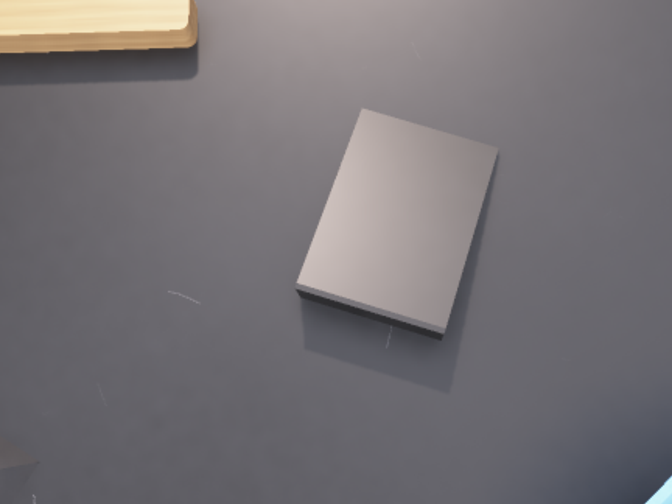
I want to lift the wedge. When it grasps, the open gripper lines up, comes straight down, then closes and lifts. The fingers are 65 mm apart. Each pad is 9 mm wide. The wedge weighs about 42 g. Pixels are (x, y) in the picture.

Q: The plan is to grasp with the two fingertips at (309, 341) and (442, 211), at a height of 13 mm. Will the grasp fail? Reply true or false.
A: true
